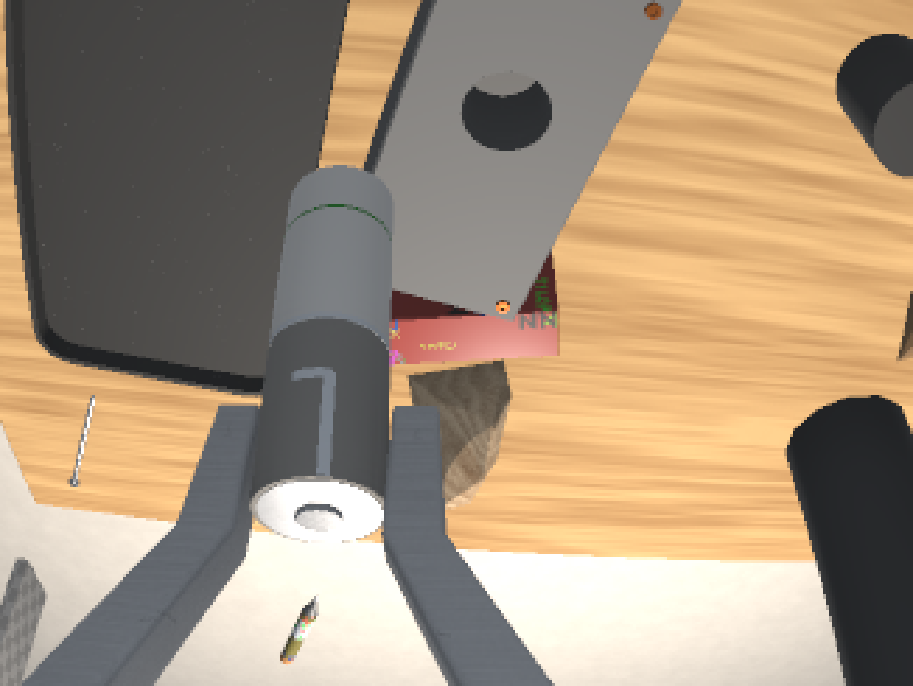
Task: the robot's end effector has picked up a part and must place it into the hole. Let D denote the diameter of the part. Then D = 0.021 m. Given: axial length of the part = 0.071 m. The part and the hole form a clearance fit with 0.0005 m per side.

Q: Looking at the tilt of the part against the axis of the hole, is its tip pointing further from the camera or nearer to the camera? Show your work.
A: Tip at (342, 205)
50 mm back along its center line: (325, 405)
If it were straight, that would be at (305, 383)
The difference has a component of 22.2 px further from the camera
At about 4.26 px/mm, that's 22.2 / 4.26 = 5.2 mm
Its back end leans asin(5.2 / 50) = 6° that way, so its tip points nearer to the camera
=> Nearer

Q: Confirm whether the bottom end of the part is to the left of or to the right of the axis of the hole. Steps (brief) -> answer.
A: Tip at (342, 205), hole at (506, 112)
Gap along the axis ≈ 41.9 mm
Pushed straight in, it lands at (363, 109)
Its miss has a component of 143.2 px to the left
Scale that way ≈ 4.14 px/mm
Offset = 143.2 / 4.14 = 34.6 mm
=> Left

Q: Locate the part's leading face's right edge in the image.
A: (393, 206)

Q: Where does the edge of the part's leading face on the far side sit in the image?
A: (342, 243)

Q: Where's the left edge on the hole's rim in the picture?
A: (461, 108)

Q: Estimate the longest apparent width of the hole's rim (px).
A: 91 px

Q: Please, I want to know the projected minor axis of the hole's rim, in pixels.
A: 79 px

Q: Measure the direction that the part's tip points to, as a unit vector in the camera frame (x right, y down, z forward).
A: [-0.06, -0.77, 0.63]

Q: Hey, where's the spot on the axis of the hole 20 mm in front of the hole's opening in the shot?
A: (509, 153)

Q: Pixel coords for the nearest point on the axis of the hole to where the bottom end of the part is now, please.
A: (513, 208)

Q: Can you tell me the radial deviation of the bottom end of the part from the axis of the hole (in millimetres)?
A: 34.7 mm
